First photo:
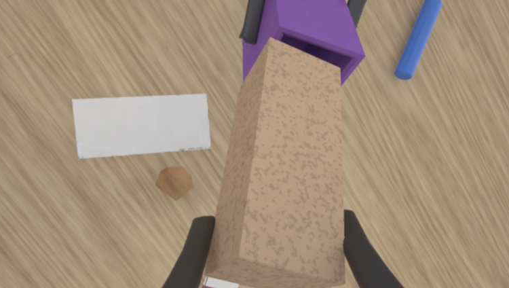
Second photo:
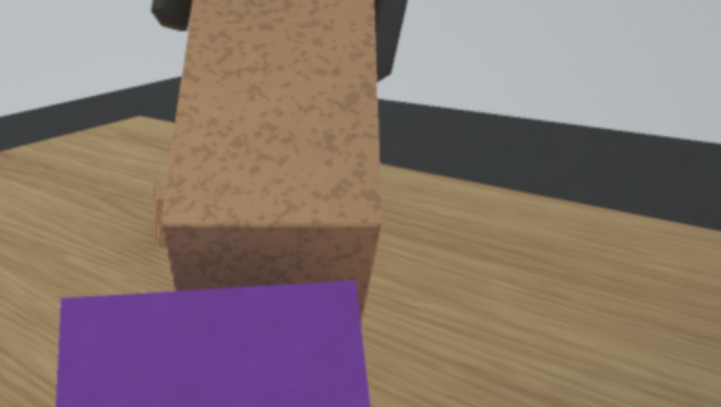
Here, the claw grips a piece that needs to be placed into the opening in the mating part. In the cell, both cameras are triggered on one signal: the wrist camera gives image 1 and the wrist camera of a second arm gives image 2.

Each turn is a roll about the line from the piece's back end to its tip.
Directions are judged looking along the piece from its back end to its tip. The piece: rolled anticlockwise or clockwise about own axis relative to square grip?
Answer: Clockwise
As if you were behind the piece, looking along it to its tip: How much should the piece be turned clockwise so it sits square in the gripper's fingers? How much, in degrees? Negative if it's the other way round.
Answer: -28.1
